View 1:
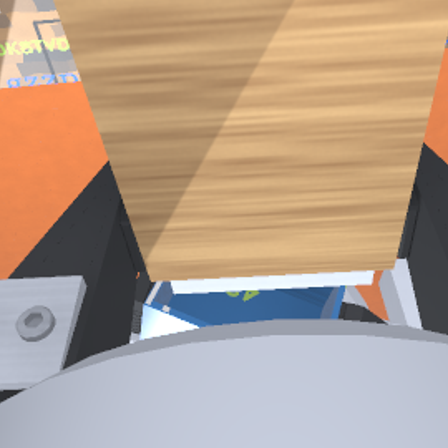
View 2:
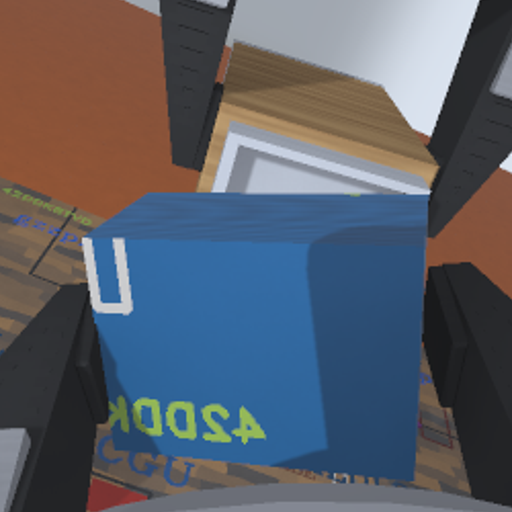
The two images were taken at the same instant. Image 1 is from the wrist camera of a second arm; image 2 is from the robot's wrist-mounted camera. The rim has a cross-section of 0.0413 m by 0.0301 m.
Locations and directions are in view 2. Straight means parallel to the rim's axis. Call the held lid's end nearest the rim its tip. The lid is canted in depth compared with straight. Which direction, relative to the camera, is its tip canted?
Away from the camera
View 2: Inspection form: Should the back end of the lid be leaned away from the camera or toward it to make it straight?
The back end should be leaned 6° away from the camera.
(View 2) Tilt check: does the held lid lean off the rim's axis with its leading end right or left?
Right
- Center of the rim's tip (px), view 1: [269, 231]
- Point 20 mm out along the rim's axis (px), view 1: [271, 279]
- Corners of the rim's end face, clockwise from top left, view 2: [229, 131], [431, 191], [375, 318], [190, 268]
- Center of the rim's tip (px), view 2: [307, 231]
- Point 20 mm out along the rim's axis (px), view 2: [313, 274]
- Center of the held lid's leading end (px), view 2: [285, 292]
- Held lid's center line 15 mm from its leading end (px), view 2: [266, 329]
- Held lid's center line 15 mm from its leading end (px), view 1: [244, 312]
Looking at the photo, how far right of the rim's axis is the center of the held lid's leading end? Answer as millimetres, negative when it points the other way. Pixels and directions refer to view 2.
-5.1
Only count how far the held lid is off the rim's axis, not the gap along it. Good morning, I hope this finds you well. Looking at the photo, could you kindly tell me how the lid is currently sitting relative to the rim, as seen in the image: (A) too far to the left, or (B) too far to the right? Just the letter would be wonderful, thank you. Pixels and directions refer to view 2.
A
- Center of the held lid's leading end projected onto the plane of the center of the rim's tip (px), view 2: [282, 235]
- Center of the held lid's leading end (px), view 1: [254, 283]
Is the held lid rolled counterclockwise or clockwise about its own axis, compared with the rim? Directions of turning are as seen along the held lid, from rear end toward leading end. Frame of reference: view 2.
Counterclockwise
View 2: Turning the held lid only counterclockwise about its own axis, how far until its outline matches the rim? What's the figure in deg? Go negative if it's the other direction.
-20
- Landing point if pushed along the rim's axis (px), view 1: [248, 224]
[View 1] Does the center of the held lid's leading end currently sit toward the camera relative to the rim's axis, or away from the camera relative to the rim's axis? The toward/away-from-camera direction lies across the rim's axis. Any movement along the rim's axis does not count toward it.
Away
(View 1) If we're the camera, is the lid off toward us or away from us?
away from us
